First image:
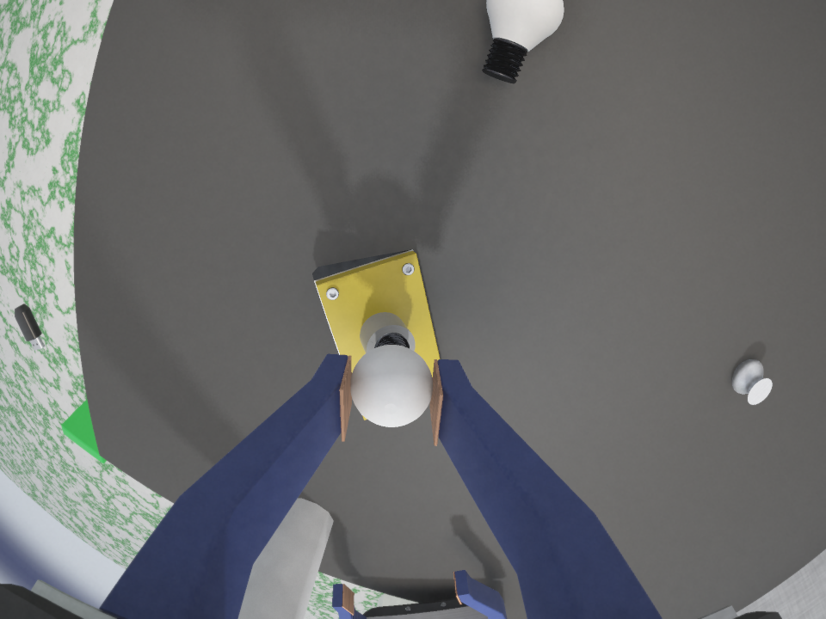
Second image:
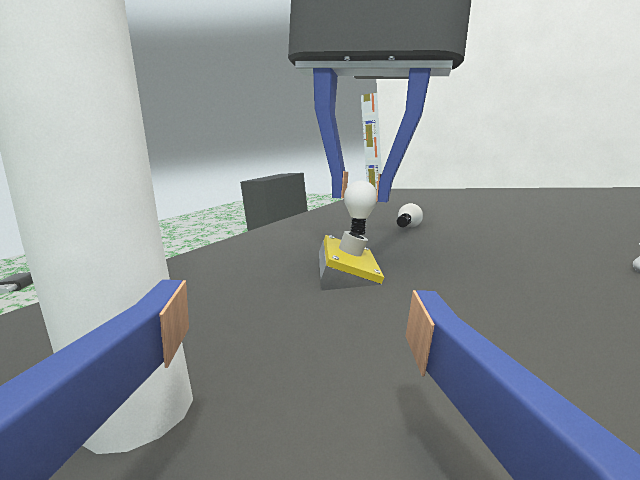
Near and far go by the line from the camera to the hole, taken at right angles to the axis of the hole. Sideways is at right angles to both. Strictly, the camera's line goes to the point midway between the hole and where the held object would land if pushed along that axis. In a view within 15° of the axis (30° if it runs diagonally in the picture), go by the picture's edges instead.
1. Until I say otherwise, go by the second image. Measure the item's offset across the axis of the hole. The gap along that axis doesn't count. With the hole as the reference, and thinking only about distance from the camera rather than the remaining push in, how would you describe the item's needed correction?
Closer to the camera
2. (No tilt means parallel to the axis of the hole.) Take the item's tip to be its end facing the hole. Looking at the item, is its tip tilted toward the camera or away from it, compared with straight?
toward
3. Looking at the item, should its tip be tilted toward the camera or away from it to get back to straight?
away
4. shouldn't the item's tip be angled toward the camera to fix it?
no
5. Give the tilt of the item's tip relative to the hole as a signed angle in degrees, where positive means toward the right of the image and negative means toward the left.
+16°
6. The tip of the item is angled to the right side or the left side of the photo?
It is angled to the right side.
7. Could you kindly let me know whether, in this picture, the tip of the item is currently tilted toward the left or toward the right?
The tip is tilted toward the right.
